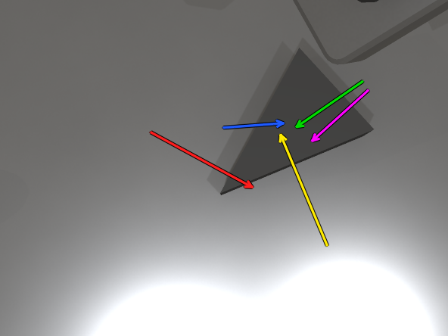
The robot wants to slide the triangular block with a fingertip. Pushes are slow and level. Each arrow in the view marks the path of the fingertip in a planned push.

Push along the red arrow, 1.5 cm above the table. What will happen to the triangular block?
It slides, and turns counterclockwise by about 30° (seen from above).
